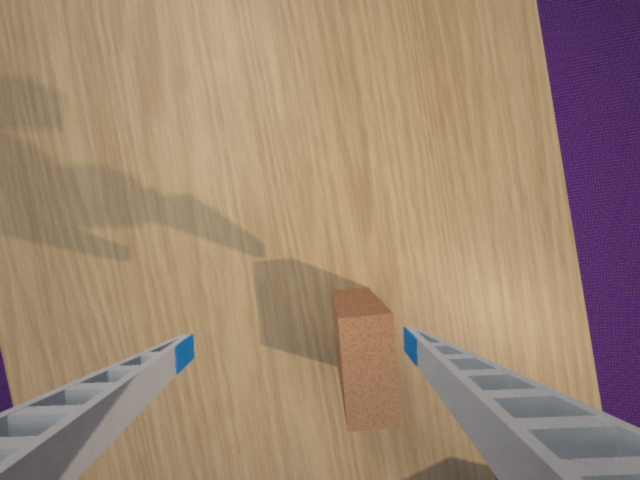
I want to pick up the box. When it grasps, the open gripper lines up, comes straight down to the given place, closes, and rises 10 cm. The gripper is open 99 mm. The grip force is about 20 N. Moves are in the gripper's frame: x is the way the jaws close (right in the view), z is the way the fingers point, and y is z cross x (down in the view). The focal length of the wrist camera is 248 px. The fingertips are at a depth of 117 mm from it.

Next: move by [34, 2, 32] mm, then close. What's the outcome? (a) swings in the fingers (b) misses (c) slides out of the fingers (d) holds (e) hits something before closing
d

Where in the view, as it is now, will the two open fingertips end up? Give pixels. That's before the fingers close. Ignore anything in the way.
[277, 323] and [441, 318]

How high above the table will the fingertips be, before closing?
67 mm
